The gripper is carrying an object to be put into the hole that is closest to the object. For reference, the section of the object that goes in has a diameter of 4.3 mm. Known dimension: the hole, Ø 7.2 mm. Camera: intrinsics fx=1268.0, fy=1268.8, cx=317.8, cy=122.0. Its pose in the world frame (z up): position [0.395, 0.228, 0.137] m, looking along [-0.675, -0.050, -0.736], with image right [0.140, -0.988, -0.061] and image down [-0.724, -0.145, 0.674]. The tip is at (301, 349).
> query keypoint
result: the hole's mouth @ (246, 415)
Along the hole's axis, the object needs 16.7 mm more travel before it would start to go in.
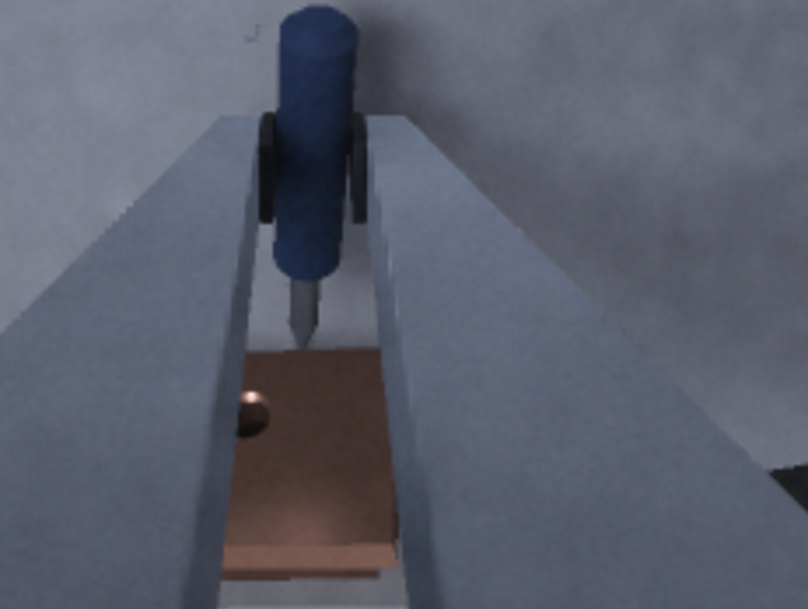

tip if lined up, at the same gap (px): (228, 352)
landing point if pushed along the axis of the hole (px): (316, 412)

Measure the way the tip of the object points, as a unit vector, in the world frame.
[-1.00, -0.10, -0.01]

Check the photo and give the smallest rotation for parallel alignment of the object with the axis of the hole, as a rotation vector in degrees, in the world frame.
[0, 0, 10]

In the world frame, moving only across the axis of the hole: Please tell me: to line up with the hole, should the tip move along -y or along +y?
+y

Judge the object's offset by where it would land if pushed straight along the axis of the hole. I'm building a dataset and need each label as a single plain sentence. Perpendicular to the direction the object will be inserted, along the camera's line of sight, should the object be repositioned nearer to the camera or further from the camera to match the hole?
It should be repositioned further from the camera.

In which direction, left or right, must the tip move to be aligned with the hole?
left

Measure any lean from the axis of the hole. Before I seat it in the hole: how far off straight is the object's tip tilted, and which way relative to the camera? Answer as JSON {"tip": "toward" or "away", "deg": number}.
{"tip": "away", "deg": 3.3}

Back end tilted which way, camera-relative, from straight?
Toward the camera.
